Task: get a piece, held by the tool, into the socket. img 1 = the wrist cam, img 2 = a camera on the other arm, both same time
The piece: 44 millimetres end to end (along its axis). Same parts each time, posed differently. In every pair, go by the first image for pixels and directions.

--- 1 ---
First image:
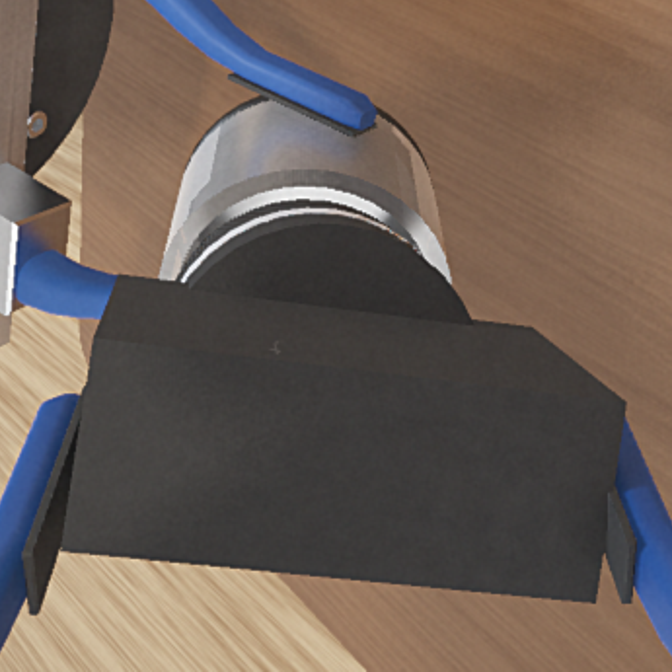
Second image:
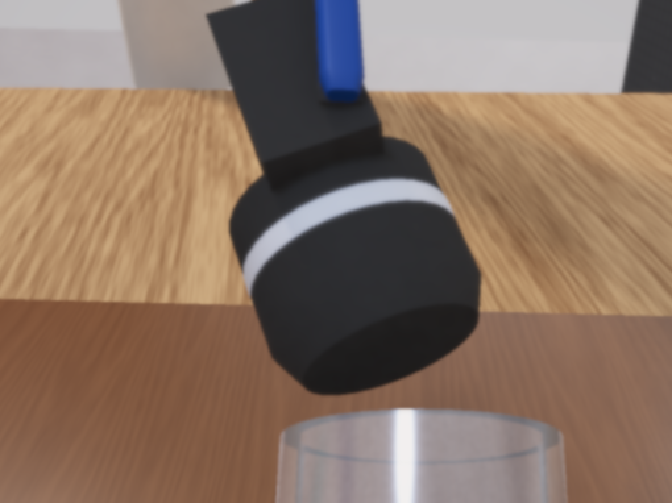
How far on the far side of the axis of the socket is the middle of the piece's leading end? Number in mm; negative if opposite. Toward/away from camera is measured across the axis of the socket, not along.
-4
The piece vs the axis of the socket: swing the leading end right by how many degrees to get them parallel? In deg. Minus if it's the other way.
5
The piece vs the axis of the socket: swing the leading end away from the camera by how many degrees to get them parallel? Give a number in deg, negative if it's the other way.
-21
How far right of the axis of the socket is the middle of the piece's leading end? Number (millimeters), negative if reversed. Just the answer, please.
-1
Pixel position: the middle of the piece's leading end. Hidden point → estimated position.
(299, 328)
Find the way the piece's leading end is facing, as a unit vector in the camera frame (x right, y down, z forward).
[-0.12, -0.02, 0.99]
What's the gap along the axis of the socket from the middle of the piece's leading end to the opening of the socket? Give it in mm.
11 mm

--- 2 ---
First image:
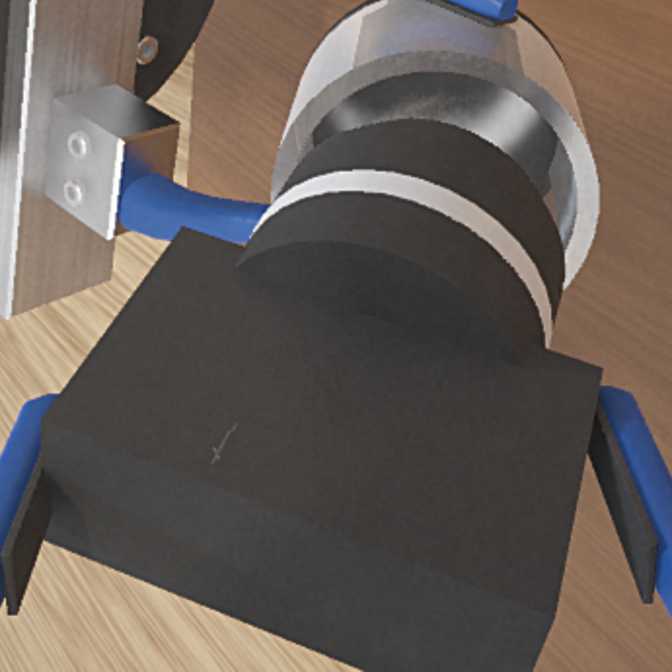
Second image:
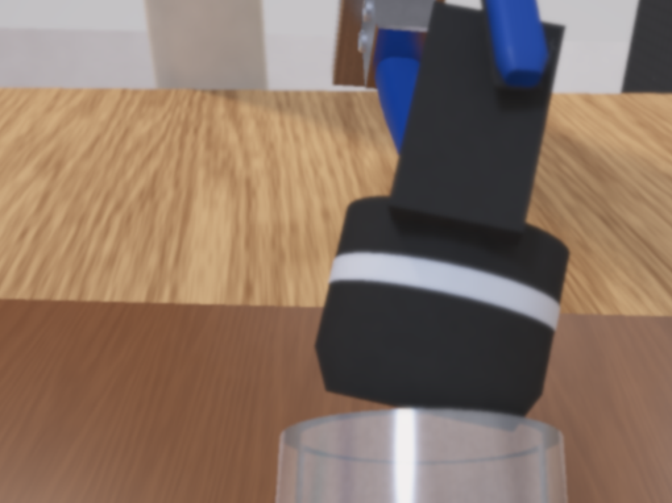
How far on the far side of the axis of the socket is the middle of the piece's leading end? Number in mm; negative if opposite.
0
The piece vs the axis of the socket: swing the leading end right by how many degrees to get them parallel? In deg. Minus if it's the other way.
-14
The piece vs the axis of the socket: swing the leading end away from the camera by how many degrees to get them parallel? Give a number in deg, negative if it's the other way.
10
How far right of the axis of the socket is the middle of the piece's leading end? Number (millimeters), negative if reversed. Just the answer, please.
0
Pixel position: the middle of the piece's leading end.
(431, 218)
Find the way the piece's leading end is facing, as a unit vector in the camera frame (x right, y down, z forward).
[0.32, -0.50, 0.81]
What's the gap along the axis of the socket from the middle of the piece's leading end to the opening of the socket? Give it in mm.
4 mm
